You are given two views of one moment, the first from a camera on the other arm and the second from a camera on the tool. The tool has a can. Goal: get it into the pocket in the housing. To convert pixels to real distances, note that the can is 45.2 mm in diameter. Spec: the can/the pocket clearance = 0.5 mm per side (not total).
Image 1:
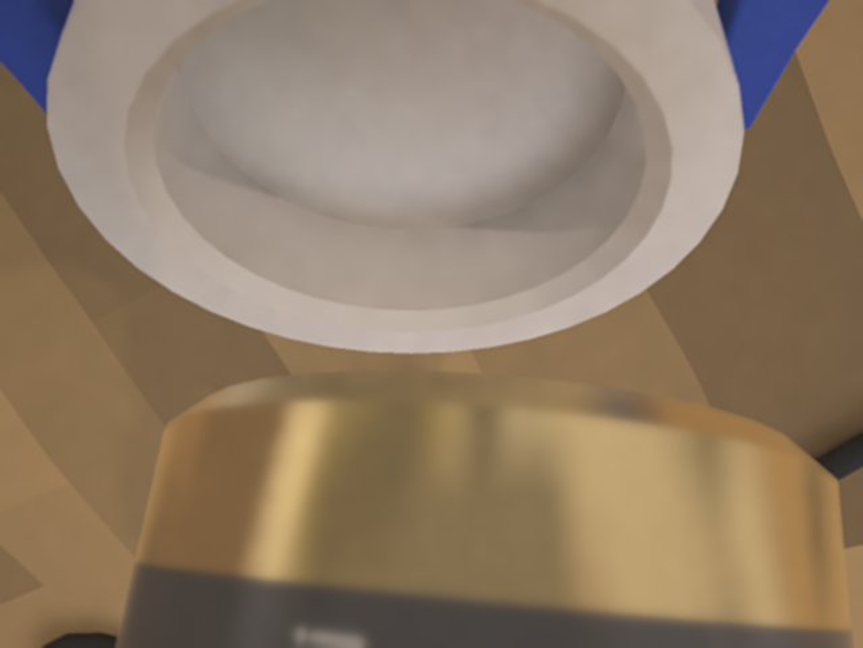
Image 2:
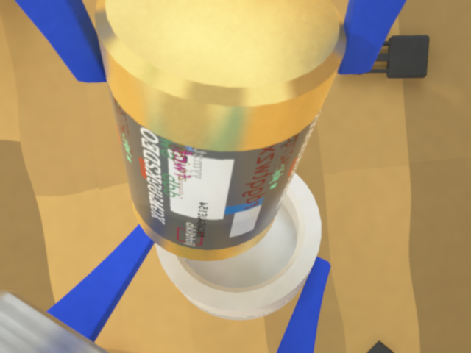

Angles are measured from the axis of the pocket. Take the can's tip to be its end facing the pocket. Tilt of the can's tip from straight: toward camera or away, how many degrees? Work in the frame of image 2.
Toward, 4°
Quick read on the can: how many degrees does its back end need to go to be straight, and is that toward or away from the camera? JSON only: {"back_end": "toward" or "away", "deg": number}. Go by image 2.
{"back_end": "toward", "deg": 4}
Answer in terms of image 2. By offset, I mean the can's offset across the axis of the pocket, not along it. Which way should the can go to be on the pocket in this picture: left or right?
right
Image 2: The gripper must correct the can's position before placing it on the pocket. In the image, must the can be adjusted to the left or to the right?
To the right
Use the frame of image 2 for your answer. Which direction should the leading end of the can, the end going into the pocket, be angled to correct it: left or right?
right
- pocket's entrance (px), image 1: (403, 208)
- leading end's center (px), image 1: (490, 449)
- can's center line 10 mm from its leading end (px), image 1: (480, 592)
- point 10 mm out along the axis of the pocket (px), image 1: (401, 296)
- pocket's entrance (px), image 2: (237, 223)
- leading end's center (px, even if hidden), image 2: (206, 195)
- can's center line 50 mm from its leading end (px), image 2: (219, 74)
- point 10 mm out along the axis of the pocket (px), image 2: (236, 213)
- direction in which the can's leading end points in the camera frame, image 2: [-0.13, 0.55, 0.82]
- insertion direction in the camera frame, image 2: [0.04, 0.47, 0.88]
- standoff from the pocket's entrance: 25.8 mm
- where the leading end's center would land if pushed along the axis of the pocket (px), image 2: (215, 224)
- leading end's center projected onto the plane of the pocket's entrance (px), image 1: (480, 179)
